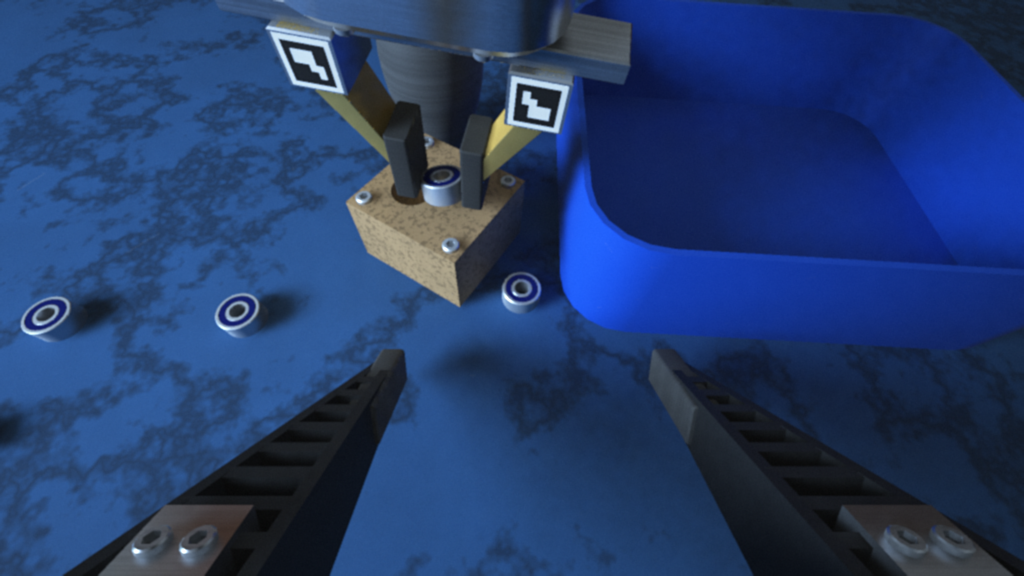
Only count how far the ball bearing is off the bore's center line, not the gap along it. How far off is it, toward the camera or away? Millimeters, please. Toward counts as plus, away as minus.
+10.9 mm
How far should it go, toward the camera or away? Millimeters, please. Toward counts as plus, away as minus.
-10.9 mm
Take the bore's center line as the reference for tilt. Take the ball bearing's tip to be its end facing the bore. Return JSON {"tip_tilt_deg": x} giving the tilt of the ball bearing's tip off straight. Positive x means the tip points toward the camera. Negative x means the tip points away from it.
{"tip_tilt_deg": 13}
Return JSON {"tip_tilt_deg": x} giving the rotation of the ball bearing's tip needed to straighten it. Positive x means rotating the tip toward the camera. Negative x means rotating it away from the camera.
{"tip_tilt_deg": -13}
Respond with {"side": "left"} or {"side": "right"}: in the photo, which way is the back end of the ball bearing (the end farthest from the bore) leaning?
{"side": "left"}
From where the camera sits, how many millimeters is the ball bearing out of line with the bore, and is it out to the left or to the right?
13.1 mm, to the right
